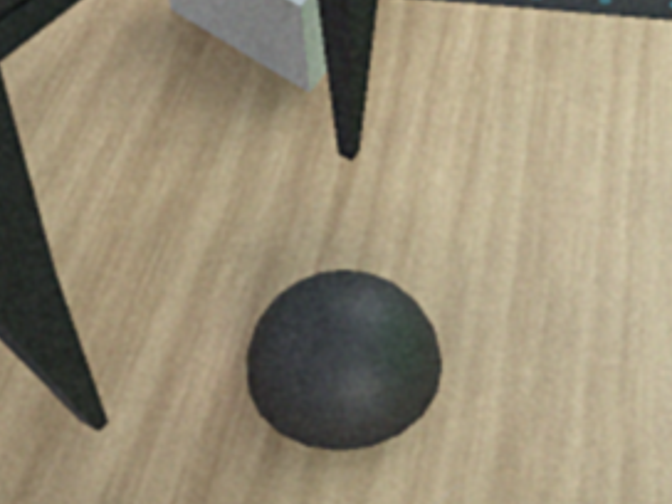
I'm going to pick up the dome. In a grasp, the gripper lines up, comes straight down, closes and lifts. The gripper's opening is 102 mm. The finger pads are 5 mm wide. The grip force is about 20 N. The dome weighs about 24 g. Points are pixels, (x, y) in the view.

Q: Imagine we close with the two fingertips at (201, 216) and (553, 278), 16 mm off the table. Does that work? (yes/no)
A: no
